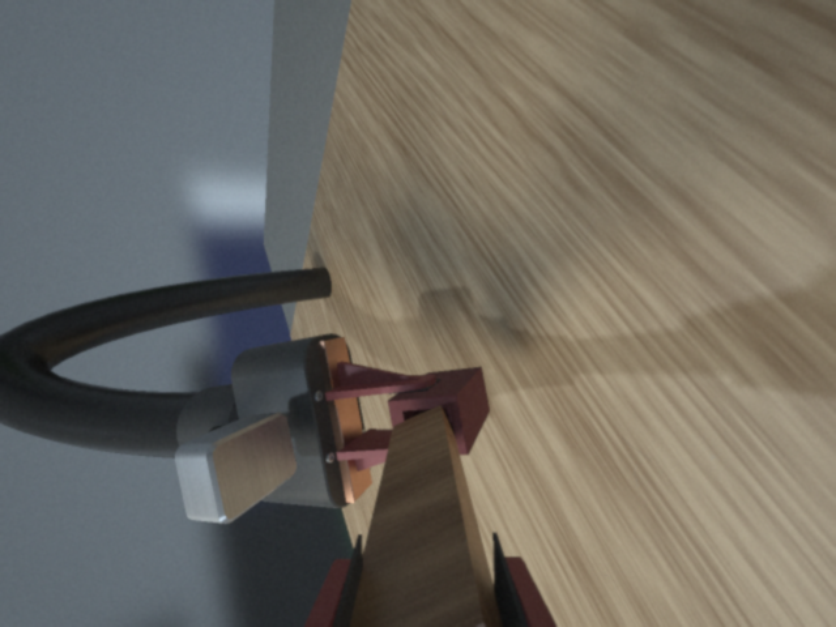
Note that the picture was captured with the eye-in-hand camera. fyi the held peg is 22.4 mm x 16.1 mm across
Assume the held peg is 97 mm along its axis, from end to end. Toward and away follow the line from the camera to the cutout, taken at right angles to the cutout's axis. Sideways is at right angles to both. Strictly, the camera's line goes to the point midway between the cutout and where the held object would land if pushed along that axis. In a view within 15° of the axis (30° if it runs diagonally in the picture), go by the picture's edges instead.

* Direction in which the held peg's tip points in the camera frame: [0.01, -0.02, 1.00]
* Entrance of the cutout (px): (428, 427)
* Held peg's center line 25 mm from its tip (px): (425, 459)

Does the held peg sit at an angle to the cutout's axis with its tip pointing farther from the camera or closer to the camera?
Farther

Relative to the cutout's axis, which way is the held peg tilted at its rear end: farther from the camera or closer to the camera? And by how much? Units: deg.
16° closer
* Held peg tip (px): (424, 432)
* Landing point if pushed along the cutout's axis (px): (428, 428)

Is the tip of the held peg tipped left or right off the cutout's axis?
Left

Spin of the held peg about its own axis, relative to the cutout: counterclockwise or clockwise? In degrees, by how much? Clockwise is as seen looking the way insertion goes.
13° counterclockwise

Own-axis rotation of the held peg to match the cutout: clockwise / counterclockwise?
Clockwise
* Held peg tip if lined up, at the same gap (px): (424, 432)

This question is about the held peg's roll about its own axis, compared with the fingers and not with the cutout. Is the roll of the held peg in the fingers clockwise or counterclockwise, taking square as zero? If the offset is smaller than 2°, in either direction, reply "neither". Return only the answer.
Counterclockwise
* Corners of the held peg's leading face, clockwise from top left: (393, 425), (440, 405), (455, 439), (408, 459)
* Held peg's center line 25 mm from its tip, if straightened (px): (400, 460)

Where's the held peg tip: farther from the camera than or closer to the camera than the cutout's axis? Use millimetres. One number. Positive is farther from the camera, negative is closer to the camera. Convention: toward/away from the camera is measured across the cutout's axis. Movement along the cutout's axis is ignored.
0
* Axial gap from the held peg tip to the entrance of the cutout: 5 mm
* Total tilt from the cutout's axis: 22°
